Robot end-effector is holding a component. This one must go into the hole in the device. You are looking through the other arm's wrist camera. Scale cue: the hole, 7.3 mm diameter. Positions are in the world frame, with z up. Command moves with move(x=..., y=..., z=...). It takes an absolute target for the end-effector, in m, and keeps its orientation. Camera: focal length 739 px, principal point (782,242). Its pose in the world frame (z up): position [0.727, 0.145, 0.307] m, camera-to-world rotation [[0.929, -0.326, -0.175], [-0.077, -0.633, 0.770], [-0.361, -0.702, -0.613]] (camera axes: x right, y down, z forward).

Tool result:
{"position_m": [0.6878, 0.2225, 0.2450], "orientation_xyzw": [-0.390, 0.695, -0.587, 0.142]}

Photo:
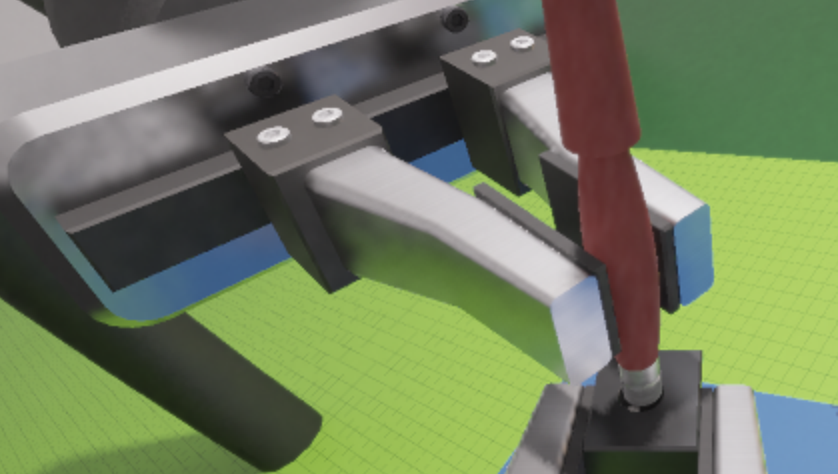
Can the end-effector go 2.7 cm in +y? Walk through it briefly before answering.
Now at [0.6878, 0.2225, 0.2450]
Move by [0.0000, 0.0270, 0.0000]
x: 0.6878 + 0.0000 = 0.6878
y: 0.2225 + 0.0270 = 0.2495
z: 0.2450 + 0.0000 = 0.2450
So: move(x=0.6878, y=0.2495, z=0.2450)
